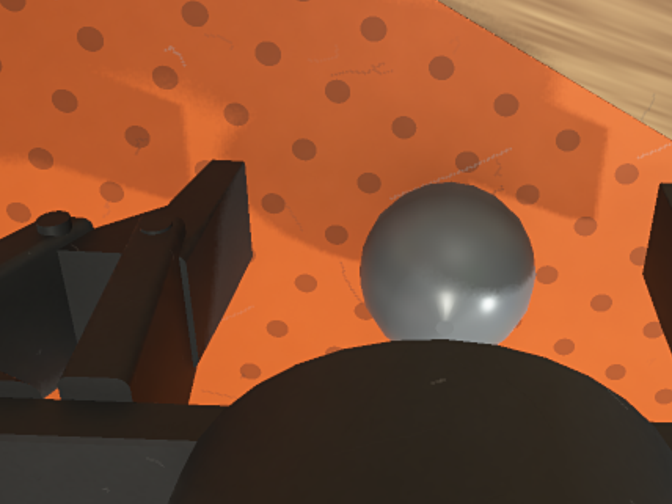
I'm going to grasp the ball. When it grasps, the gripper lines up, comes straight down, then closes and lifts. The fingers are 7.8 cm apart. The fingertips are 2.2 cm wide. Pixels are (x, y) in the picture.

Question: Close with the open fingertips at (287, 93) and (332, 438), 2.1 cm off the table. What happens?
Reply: A finger catches its edge, and pushes it aside.
